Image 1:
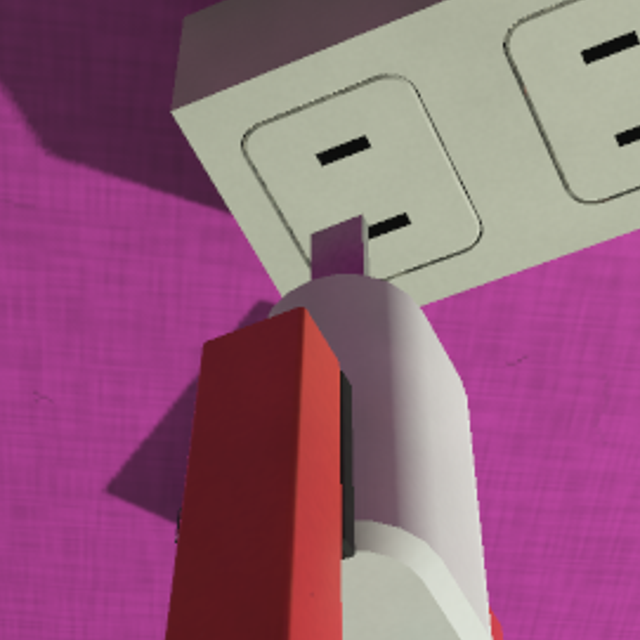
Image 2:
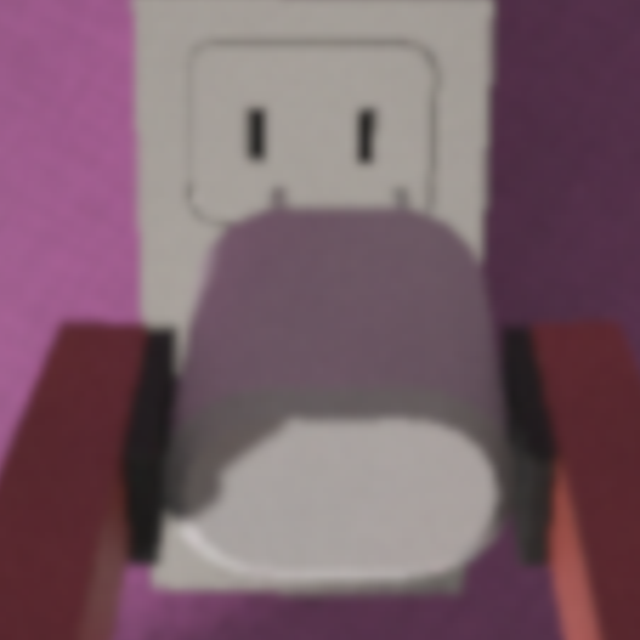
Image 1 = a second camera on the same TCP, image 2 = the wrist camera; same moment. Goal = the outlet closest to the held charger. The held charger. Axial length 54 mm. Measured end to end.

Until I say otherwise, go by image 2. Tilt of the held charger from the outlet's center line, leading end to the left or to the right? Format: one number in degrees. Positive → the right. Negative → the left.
0
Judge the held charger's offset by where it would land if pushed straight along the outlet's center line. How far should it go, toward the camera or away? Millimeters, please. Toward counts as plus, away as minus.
+0.8 mm
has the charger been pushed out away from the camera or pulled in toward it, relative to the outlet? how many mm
pushed out away from the camera, 0.8 mm
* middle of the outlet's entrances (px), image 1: (364, 189)
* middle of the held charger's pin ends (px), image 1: (362, 267)
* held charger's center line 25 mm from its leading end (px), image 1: (367, 415)
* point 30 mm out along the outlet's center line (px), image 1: (369, 342)
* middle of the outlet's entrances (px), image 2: (311, 135)
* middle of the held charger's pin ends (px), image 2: (339, 214)
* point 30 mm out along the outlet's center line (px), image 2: (306, 242)
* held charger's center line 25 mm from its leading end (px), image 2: (339, 323)
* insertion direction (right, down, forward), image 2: [0.00, -0.29, 0.96]
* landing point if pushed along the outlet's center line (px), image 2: (339, 142)
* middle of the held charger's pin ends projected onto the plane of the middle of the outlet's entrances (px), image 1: (359, 167)
